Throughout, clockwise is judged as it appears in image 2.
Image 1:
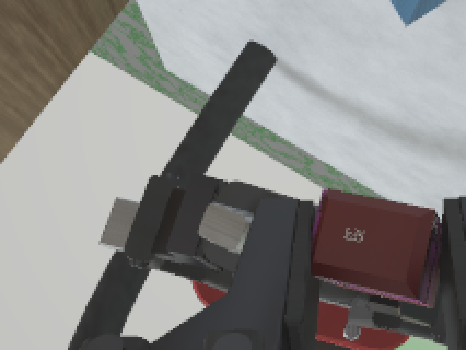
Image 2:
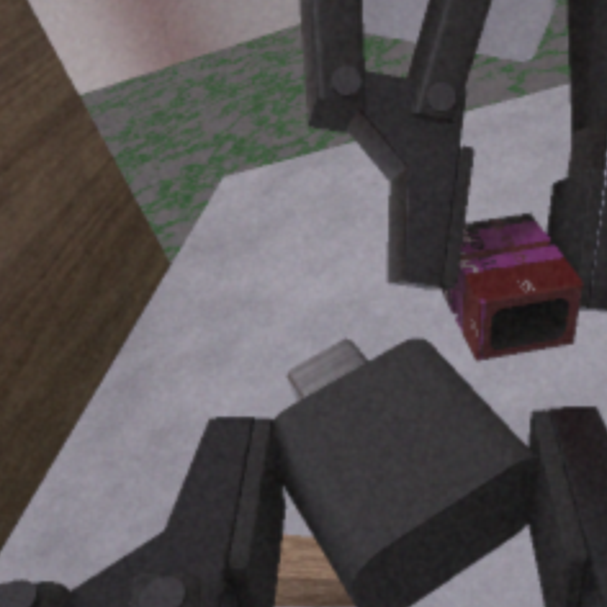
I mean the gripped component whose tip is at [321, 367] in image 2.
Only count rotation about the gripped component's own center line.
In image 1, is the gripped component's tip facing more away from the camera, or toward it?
toward
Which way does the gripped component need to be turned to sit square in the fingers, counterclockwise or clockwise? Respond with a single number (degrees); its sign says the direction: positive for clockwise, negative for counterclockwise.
+7
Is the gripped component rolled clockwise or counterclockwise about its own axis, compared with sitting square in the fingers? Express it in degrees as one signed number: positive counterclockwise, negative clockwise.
+7
